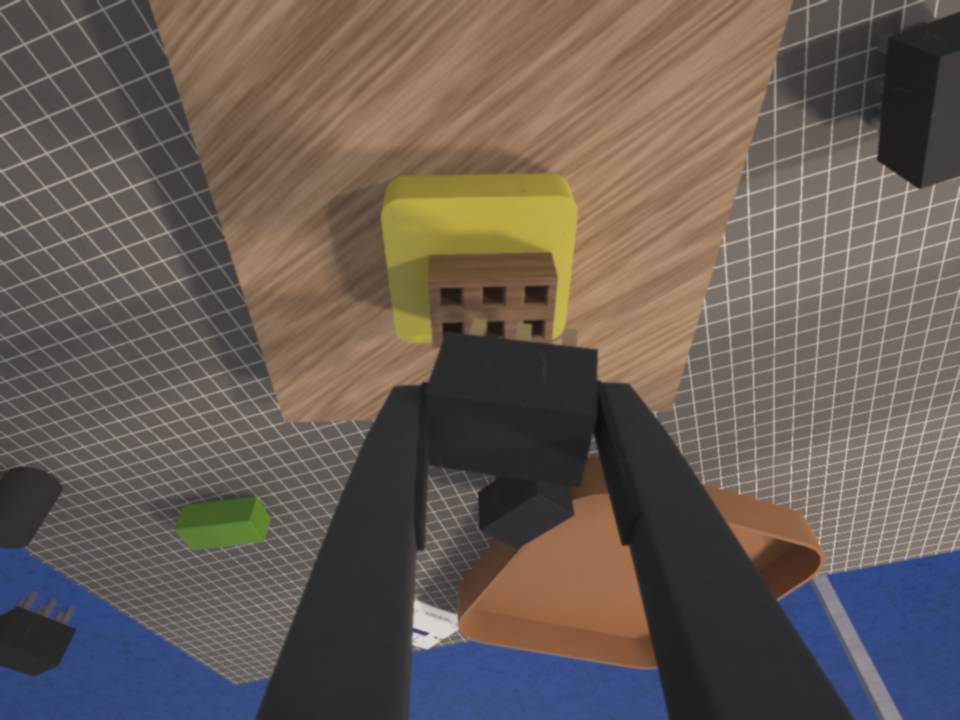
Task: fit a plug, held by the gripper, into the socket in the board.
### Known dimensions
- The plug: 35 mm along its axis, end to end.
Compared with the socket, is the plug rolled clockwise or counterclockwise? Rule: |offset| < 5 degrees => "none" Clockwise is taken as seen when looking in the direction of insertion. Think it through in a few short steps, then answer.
Across its leading end, its midline runs from x=473, y=340 to x=573, y=352
Matched to the socket, that would run from x=473, y=341 to x=574, y=351
So it's rolled about 1° clockwise
Answer: none
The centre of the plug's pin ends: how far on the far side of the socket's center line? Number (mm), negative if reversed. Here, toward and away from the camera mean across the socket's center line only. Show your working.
Leading end at x=523, y=346, socket at x=492, y=314
Gap along the axis ≈ 14.0 mm
Pushed straight in, it lands at x=518, y=316
Its miss has a component of 5.1 px away from the camera
Scale that way ≈ 2.78 px/mm
Offset = 5.1 / 2.78 = 1.8 mm
Answer: 1.8
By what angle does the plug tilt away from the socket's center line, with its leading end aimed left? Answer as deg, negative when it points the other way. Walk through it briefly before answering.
Leading end at x=523, y=346
30 mm back along its center line: x=509, y=425
If it were straight, that would be at x=535, y=427
The difference has a component of 25.3 px left
At about 4.28 px/mm, that's 25.3 / 4.28 = 5.9 mm
Its rear end leans asin(5.9 / 30) = 11° that way, so its leading end points right
Answer: -11
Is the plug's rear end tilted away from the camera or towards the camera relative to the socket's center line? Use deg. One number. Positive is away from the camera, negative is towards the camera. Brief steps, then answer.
Leading end at x=523, y=346
30 mm back along its center line: x=509, y=425
If it were straight, that would be at x=535, y=427
The difference has a component of 2.5 px towards the camera
At about 2.93 px/mm, that's 2.5 / 2.93 = 0.9 mm
Its rear end leans asin(0.9 / 30) = 2° that way, so its leading end points away from the camera
Answer: -2
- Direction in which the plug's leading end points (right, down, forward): [0.16, -0.63, 0.76]
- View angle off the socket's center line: 36 degrees
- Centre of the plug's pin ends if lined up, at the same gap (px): x=495, y=344
